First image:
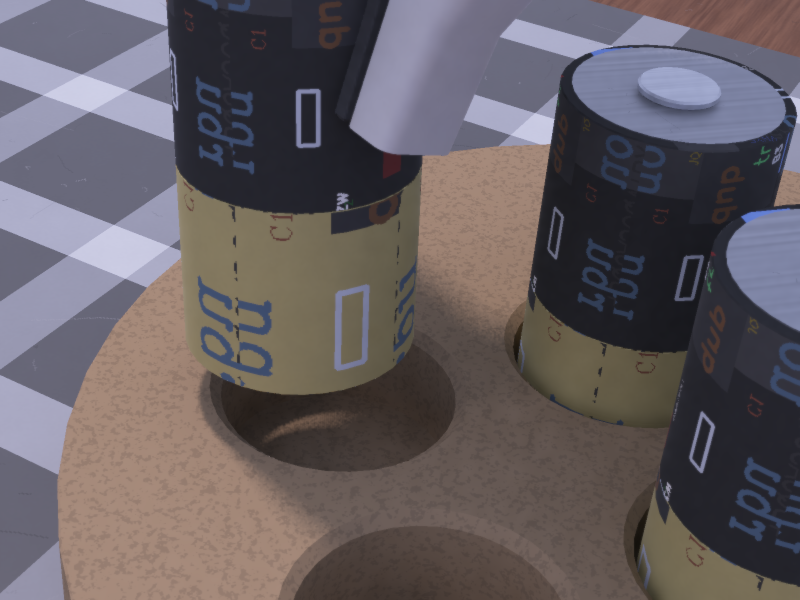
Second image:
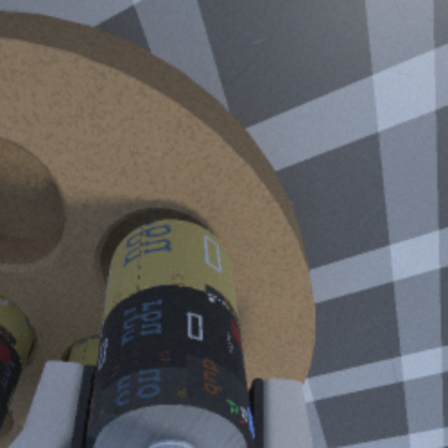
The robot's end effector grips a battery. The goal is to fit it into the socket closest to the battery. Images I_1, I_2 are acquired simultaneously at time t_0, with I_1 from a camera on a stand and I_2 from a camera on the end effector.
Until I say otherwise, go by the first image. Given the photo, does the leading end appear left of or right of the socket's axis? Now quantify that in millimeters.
left, 6.1 mm
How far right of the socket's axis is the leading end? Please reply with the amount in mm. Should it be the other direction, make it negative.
-6.1
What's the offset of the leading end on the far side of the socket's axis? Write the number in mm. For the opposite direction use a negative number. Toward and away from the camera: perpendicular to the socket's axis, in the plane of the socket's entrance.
+0.2
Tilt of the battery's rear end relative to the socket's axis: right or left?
left
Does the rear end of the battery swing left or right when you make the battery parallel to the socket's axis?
right
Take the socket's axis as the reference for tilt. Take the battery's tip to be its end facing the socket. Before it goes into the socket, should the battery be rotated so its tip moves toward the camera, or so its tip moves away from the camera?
It should be rotated so its tip moves away from the camera.
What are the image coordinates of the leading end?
(300, 329)
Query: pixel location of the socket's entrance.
(339, 384)
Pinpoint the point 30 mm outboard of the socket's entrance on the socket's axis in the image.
(349, 212)
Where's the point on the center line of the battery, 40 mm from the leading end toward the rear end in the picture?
(299, 71)
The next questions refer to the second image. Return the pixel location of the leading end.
(170, 277)
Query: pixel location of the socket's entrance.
(159, 271)
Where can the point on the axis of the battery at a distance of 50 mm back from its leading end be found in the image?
(170, 414)
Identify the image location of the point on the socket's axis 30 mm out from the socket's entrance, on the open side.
(150, 338)
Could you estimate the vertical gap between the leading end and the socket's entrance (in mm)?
9.7 mm
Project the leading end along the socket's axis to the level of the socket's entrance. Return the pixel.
(172, 257)
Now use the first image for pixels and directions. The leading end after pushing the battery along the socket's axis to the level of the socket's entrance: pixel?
(298, 382)
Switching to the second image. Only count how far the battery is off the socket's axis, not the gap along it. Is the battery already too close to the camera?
Yes
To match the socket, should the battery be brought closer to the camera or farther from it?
Farther
